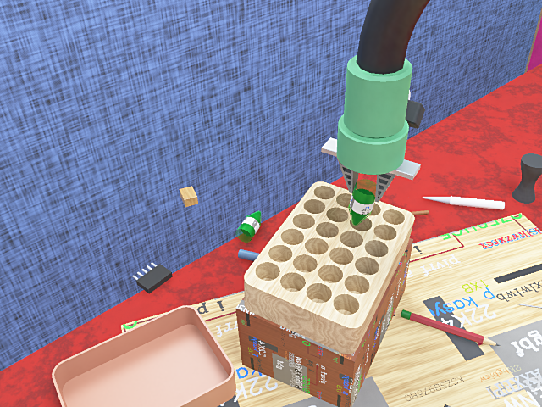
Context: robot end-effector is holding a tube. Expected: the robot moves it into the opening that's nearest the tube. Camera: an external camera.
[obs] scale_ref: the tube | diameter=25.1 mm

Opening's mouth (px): (361, 223)
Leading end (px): (355, 223)
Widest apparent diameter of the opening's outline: 23 px
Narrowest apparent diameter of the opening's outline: 15 px
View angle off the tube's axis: 47.0°
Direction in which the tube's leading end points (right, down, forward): [-0.12, 0.72, 0.68]
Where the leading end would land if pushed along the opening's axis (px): (354, 225)
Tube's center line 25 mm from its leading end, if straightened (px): (358, 207)

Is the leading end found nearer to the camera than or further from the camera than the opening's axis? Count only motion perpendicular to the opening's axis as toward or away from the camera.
Nearer

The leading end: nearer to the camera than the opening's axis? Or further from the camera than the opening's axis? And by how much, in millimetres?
5.5 mm nearer
